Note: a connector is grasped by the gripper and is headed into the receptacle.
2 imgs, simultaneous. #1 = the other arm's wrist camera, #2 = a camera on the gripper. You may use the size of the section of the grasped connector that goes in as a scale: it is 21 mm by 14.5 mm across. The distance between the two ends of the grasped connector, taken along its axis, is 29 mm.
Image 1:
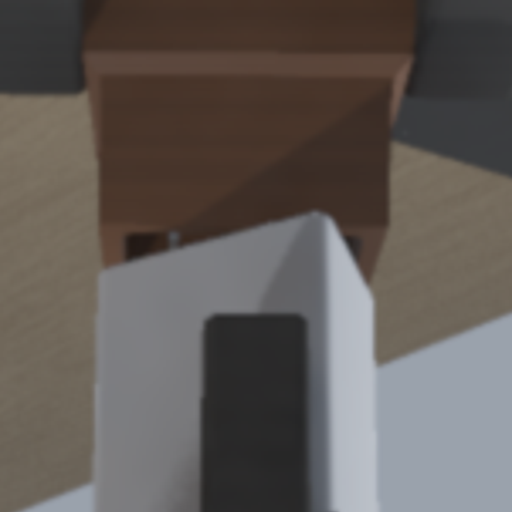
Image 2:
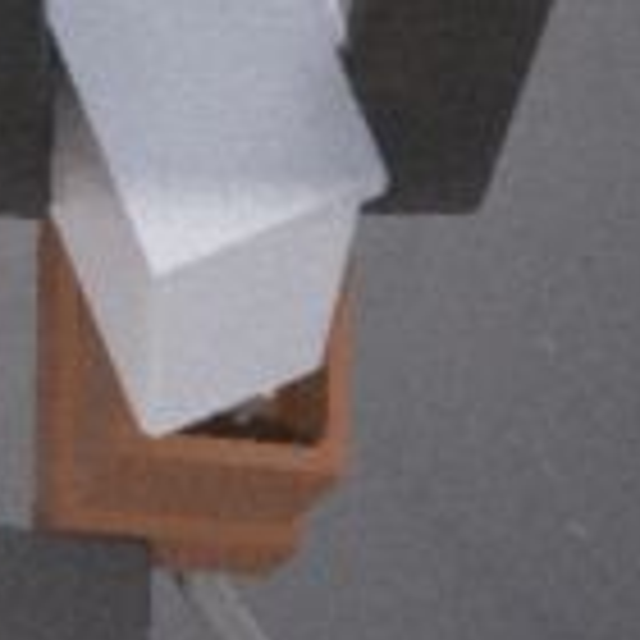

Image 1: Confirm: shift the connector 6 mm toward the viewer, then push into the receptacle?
No. That move goes the wrong way. Tilt the connector's tail end 15.1° away from the viewer, pivoting on its leading end. Twist it 23.2° clockwise, as seen from its tail end. Shift the connector 6 mm away from the viewer. Then push it straight in.
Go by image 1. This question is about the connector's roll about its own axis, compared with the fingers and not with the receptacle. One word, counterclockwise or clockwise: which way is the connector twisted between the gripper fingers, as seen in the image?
counterclockwise
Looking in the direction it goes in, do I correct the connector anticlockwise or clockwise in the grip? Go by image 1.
clockwise
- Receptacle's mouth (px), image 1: (238, 265)
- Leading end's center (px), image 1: (236, 286)
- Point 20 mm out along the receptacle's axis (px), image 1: (233, 484)
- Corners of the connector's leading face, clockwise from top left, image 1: (92, 269), (325, 206), (376, 303), (160, 355)
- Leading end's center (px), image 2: (183, 274)
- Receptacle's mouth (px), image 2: (238, 299)
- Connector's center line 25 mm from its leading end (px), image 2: (196, 94)
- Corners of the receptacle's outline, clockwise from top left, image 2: (147, 147), (332, 170), (327, 449), (142, 431)
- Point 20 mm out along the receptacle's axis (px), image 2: (333, 178)
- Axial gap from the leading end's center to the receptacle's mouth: 4 mm
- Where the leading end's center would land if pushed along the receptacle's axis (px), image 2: (168, 296)
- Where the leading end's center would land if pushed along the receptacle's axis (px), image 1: (237, 242)
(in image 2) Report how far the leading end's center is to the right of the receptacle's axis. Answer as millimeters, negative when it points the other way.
-6
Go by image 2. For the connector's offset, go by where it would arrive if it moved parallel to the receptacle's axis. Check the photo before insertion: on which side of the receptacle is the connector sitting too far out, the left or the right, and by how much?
The left, 6 mm
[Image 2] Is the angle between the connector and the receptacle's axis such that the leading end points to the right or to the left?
Right
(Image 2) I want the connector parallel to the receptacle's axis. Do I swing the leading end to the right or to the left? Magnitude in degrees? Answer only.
Left, 15.1°
